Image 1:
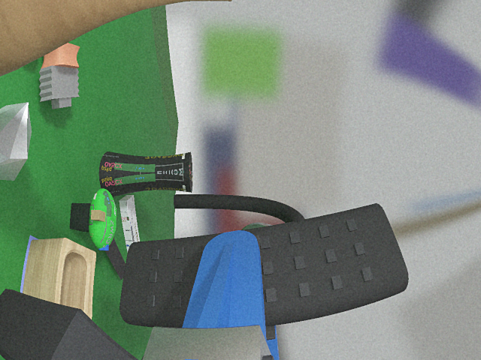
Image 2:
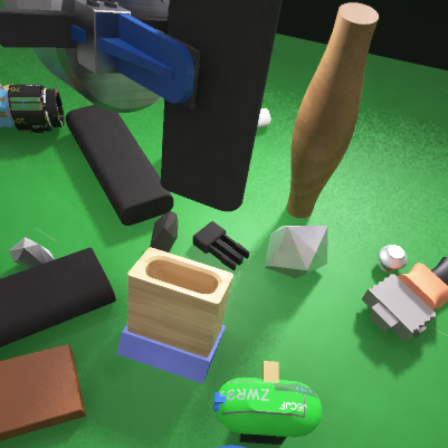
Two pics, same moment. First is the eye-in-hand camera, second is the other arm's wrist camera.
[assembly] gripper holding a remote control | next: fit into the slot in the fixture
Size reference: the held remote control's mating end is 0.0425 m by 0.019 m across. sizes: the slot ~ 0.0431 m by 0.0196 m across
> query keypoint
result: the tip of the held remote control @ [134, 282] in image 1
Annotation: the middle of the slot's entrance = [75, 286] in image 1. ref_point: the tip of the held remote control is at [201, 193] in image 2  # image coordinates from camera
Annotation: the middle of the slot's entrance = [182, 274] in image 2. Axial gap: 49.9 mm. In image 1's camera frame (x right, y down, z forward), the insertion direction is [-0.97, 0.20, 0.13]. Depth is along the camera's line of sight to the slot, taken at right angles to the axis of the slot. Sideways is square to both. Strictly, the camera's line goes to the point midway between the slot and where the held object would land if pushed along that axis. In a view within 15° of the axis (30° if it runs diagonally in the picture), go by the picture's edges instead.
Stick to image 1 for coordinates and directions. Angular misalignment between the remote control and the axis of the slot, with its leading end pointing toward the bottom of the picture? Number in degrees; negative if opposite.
-1
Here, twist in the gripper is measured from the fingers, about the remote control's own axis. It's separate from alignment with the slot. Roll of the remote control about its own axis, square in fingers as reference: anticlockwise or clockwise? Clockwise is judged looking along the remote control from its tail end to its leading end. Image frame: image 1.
Anticlockwise
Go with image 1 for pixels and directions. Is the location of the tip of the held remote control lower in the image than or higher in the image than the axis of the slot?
Higher
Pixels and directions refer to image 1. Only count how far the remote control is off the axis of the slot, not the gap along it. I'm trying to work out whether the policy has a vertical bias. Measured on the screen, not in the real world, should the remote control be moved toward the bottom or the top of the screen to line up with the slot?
Bottom
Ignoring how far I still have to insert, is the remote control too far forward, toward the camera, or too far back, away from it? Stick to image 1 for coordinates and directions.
It's too far forward.
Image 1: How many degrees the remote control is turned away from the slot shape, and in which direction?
8° clockwise
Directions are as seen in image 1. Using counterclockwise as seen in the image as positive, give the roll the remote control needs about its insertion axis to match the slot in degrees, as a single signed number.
8
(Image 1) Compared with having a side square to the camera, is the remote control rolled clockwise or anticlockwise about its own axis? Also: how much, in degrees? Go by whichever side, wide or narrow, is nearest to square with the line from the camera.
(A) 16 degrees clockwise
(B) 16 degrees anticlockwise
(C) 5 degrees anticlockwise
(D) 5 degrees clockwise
A
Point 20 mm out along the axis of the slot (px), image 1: [96, 288]
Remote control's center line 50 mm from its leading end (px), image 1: [233, 279]
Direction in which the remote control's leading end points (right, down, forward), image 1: [-0.98, 0.18, 0.12]
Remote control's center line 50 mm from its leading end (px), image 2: [214, 83]
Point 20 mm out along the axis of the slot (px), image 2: [185, 244]
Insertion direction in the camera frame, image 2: [-0.17, 0.70, 0.70]
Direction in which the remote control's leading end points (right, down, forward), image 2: [-0.15, 0.69, 0.71]
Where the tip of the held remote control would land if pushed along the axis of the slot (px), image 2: [190, 273]
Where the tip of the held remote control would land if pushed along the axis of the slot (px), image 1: [72, 279]
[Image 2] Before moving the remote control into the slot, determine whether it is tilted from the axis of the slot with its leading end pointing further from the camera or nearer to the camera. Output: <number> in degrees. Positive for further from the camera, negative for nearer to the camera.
1
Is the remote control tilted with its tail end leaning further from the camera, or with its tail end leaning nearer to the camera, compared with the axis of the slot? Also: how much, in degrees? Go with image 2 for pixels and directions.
Nearer, 1 degree
